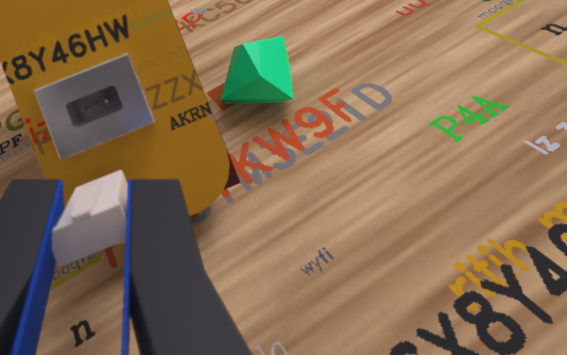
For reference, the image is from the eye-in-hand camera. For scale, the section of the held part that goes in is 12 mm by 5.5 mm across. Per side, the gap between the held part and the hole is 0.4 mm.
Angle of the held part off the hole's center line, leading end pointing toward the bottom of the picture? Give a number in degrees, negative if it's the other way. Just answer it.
1
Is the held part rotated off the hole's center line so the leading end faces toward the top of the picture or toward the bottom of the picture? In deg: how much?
1° down
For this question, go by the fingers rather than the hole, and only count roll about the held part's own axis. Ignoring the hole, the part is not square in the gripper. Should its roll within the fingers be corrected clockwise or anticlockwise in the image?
Clockwise
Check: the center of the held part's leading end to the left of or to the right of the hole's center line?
Right
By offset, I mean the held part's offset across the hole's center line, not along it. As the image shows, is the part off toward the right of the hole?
Yes
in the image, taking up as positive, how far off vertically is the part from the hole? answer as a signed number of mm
-19.5 mm
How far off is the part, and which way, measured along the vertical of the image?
19.5 mm toward the bottom
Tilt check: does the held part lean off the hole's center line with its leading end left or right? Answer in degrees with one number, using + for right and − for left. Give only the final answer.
1
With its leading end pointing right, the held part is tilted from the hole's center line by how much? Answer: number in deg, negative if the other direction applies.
1
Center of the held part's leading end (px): (102, 189)
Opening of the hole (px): (94, 106)
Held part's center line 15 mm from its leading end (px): (96, 210)
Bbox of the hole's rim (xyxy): [64, 84, 123, 128]
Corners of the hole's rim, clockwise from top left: (64, 104), (114, 84), (123, 108), (74, 128)
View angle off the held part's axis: 16°
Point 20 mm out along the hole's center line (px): (85, 116)
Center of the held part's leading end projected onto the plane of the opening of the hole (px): (102, 189)
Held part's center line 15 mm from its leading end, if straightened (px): (97, 211)
